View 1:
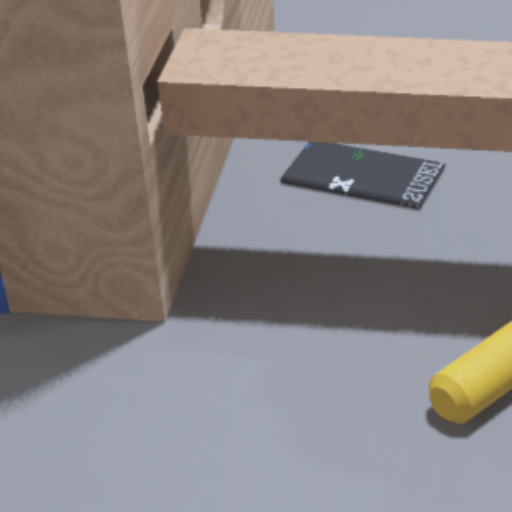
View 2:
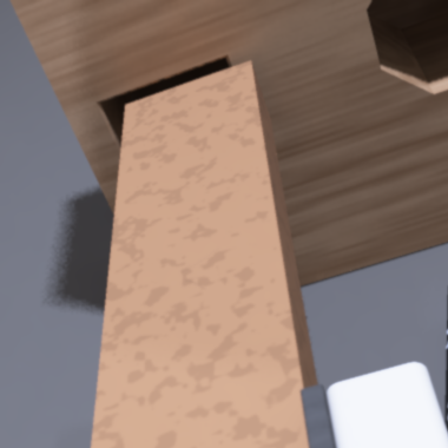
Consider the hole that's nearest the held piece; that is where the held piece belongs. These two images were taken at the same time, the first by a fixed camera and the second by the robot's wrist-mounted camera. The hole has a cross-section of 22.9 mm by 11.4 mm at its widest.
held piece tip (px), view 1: (174, 80)
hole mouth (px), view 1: (161, 85)
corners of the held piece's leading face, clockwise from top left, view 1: (184, 28), (189, 78), (164, 134), (157, 81)
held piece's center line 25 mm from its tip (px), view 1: (302, 86)
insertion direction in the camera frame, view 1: [-0.99, -0.07, 0.10]
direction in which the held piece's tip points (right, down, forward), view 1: [-0.99, -0.07, 0.10]
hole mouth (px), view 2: (173, 110)
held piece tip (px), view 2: (198, 111)
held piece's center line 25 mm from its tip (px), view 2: (201, 182)
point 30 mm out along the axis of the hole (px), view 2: (173, 197)
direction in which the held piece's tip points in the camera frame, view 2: [-0.01, -0.63, 0.78]
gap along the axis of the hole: 1.5 mm
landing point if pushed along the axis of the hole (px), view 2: (198, 107)
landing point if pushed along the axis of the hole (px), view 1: (167, 79)

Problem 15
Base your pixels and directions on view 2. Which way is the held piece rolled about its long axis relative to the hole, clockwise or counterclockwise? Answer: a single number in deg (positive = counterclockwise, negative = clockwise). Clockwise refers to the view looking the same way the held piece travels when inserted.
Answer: 0

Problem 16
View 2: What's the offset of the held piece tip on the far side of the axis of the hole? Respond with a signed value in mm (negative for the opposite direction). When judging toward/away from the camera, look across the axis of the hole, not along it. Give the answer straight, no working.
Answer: -0.5

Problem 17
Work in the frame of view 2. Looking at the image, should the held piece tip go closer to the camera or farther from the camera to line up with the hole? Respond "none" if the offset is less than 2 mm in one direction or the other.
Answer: none

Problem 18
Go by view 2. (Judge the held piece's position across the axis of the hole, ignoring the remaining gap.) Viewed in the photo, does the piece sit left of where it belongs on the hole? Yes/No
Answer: No

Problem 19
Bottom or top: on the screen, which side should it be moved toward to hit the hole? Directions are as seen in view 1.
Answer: bottom
